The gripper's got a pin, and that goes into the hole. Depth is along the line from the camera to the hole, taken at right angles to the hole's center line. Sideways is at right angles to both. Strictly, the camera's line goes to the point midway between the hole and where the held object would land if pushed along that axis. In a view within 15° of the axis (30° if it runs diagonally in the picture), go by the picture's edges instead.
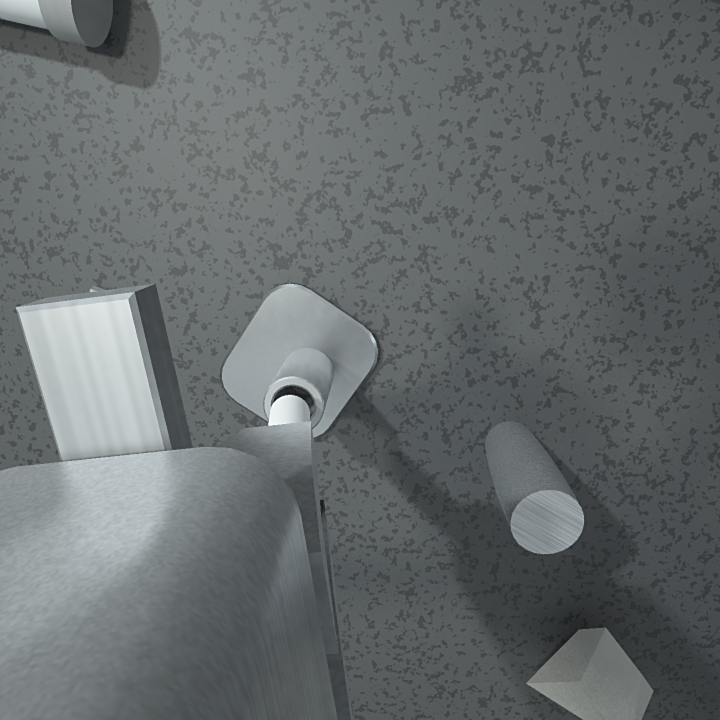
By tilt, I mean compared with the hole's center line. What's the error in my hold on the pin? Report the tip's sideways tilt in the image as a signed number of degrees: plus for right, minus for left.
-8°
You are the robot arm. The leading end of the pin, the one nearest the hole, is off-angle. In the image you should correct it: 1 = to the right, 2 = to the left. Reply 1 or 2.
1
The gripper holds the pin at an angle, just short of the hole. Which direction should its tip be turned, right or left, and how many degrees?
Right, 8 degrees
